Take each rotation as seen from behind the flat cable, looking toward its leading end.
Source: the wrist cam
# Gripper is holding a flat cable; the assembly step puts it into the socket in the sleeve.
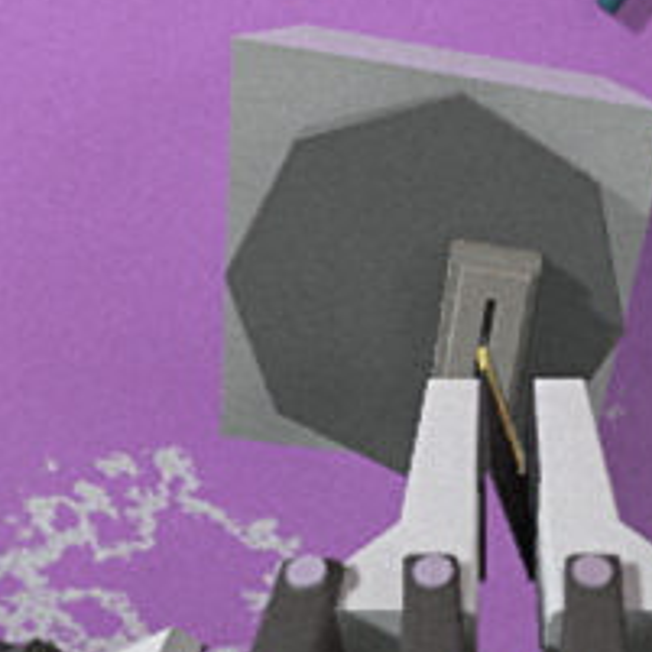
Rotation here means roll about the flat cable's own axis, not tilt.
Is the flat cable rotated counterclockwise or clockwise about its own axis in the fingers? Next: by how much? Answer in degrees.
Counterclockwise, 16°
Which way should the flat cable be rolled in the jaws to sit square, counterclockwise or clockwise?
Clockwise
